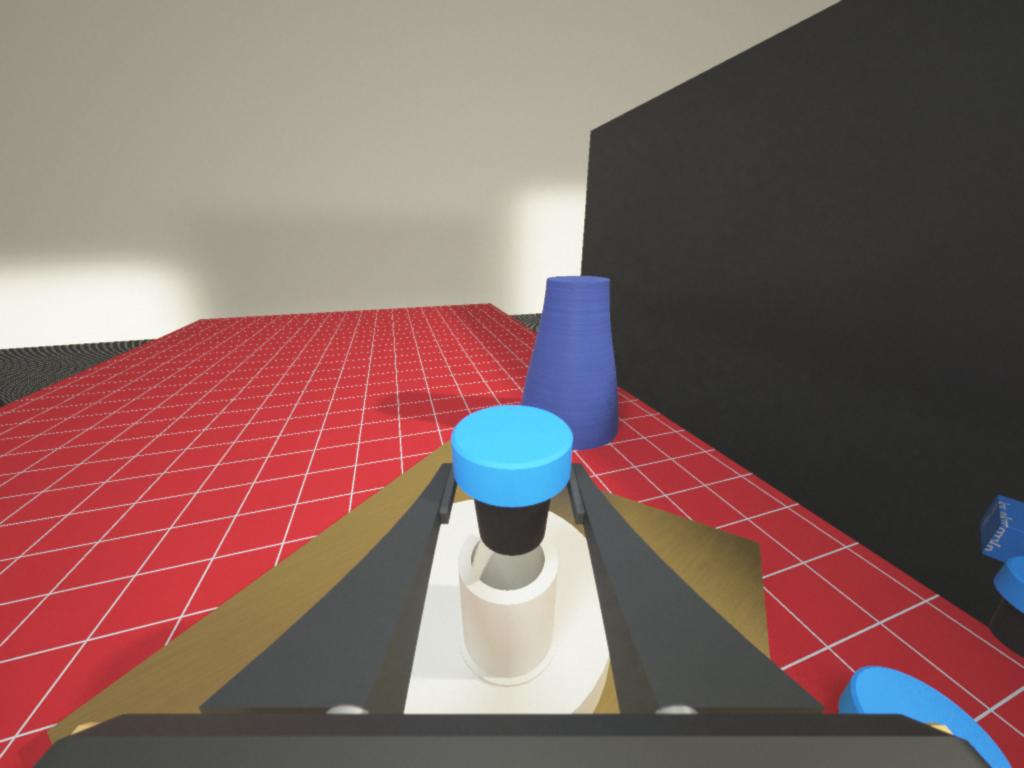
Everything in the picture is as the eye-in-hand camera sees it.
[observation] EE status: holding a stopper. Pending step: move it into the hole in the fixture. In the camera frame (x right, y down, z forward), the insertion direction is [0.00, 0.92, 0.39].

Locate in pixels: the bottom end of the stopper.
(512, 528)
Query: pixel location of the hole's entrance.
(507, 556)
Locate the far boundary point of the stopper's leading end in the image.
(511, 505)
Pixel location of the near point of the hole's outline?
(507, 590)
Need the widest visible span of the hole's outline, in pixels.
74 px
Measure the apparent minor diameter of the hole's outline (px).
62 px
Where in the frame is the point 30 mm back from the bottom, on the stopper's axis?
(512, 449)
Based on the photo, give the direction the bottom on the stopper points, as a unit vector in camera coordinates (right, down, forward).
[0.00, 0.92, 0.38]
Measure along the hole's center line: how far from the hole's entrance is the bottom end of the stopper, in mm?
14.2 mm
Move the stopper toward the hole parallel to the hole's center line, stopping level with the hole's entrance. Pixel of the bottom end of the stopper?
(512, 560)
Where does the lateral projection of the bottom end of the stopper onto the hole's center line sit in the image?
(507, 525)
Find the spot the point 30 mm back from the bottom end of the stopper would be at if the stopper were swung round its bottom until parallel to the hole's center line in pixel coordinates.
(512, 450)
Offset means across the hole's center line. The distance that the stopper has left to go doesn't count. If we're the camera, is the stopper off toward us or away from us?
toward us
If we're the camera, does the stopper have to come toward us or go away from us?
away from us
